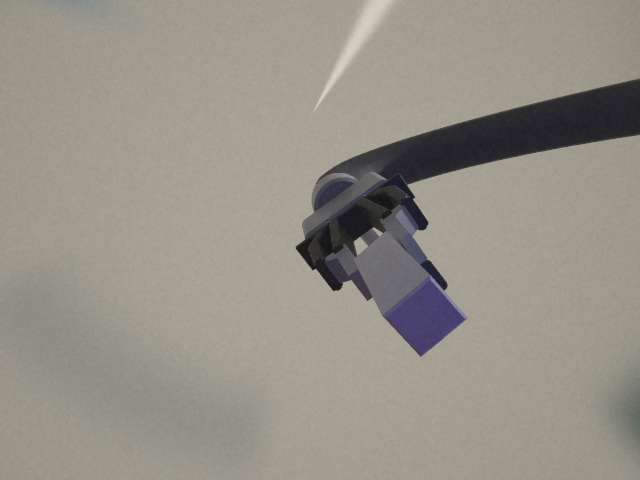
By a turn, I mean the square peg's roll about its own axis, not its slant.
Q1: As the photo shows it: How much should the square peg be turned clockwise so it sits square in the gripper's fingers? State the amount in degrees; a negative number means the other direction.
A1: 6

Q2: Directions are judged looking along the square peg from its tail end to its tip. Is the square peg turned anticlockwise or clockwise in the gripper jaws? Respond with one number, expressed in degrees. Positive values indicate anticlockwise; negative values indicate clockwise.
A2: -6

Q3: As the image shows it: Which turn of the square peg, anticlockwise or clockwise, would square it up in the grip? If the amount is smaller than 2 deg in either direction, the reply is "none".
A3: clockwise
